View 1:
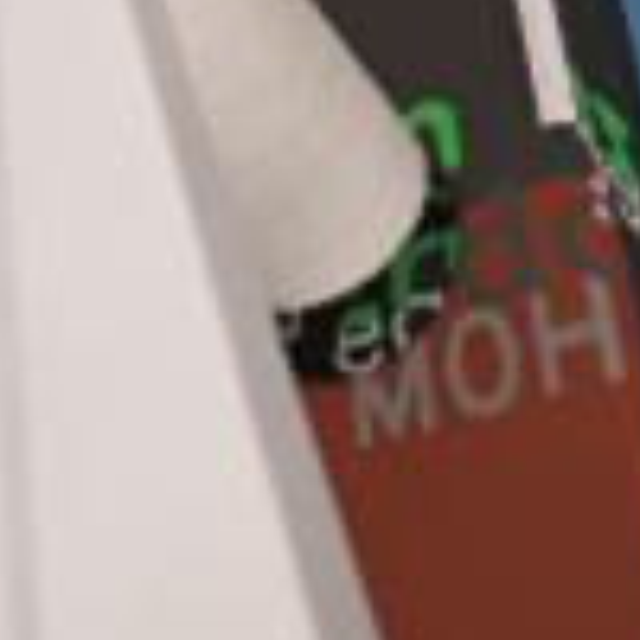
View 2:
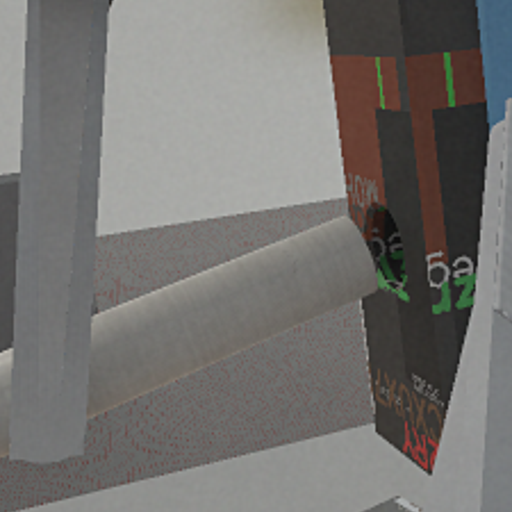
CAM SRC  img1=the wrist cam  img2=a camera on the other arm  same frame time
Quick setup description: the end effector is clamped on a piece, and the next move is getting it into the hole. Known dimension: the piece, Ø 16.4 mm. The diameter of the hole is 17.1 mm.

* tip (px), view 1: (316, 206)
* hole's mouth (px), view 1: (335, 250)
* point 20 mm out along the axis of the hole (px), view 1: (164, 102)
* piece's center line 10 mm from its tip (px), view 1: (237, 106)
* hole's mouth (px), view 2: (384, 249)
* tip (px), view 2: (358, 253)
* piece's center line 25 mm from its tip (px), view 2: (236, 305)
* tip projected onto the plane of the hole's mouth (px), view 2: (380, 248)
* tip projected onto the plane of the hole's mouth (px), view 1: (355, 240)
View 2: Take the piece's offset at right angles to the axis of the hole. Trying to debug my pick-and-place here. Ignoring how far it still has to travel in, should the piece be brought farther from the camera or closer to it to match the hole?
Closer
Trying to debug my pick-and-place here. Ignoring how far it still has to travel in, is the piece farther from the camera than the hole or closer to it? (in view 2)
Farther
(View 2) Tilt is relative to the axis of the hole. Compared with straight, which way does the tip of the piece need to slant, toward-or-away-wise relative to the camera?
Away from the camera
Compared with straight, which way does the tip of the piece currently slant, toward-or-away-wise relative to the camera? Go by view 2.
Toward the camera
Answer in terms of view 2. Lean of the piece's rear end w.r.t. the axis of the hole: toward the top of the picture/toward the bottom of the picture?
down
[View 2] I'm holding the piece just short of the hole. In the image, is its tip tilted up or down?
Up
